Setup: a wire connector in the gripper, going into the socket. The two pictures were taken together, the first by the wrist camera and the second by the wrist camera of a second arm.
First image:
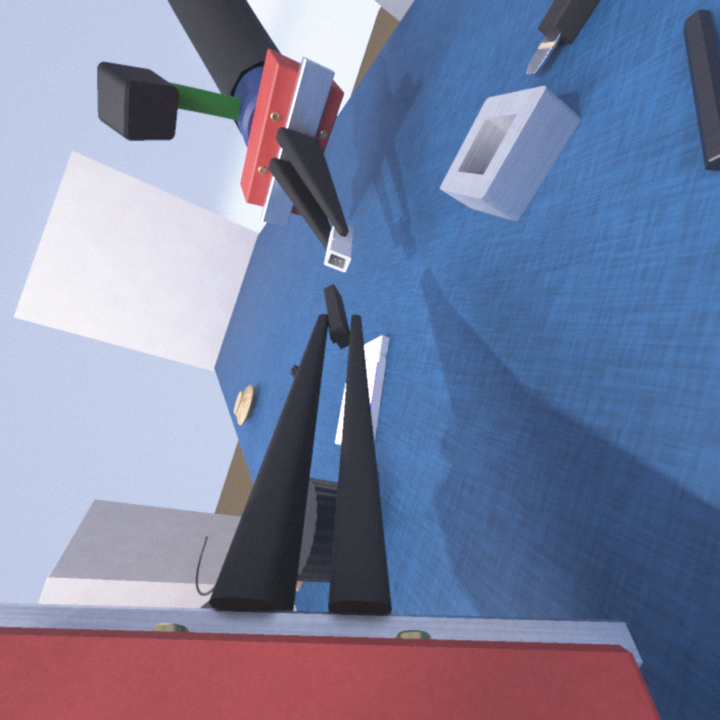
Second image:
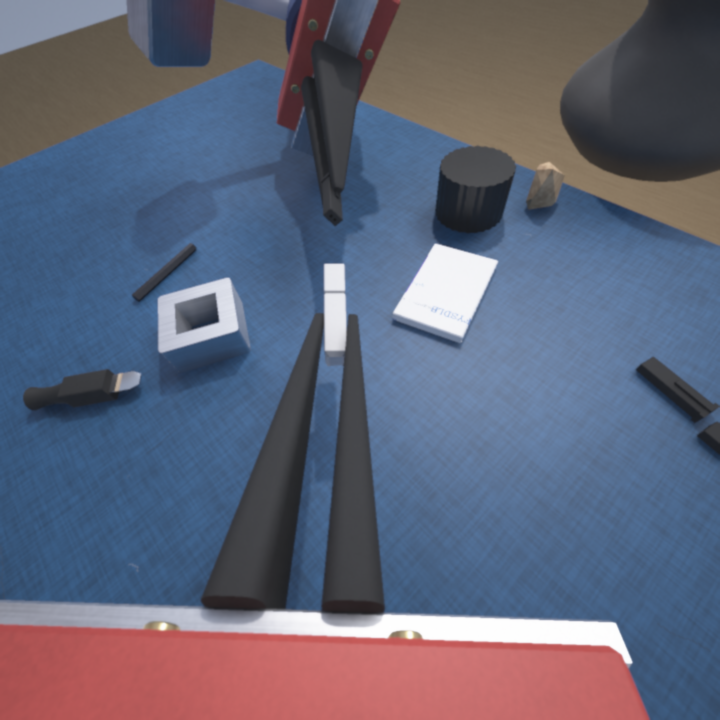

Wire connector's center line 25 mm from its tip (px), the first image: [340, 330]
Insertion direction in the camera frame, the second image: [0.04, 0.91, -0.42]
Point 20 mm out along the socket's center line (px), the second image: [333, 235]
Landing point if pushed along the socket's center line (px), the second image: [334, 272]
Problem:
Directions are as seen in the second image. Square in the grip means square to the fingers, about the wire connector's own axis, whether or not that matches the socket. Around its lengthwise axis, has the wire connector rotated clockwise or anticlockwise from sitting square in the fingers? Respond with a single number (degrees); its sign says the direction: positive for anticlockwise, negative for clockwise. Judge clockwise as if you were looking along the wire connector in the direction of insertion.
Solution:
25
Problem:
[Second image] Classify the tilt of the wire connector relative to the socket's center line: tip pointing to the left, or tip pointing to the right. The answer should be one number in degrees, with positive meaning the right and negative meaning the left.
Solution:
1
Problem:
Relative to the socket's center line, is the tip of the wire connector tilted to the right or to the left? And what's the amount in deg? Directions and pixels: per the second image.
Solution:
Right, 1°
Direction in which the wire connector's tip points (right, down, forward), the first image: [-0.16, -0.68, 0.71]
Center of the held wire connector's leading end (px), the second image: [333, 217]
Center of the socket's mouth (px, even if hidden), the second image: [334, 272]
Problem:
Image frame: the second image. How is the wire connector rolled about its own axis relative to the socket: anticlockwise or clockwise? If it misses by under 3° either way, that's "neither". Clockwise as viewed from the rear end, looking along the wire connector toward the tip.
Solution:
Clockwise
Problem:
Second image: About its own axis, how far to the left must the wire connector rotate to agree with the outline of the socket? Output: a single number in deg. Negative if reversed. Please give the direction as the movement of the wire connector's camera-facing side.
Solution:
-43
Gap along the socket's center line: 30.1 mm
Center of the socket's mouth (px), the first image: [337, 261]
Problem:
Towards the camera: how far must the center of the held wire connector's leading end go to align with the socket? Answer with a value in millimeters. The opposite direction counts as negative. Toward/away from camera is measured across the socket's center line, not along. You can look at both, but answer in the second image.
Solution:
0.0
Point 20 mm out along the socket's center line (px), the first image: [334, 281]
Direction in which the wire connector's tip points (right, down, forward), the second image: [0.07, 0.81, -0.58]
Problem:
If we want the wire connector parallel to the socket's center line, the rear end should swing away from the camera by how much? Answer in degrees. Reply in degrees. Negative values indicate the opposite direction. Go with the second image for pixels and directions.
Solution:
-11
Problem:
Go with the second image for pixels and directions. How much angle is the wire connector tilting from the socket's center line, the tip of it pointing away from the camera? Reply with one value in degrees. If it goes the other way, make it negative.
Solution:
-11
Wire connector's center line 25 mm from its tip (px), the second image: [331, 187]
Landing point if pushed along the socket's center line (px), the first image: [337, 261]
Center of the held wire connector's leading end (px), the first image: [332, 293]
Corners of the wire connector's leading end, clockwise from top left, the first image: [322, 288], [333, 283], [342, 297], [331, 302]
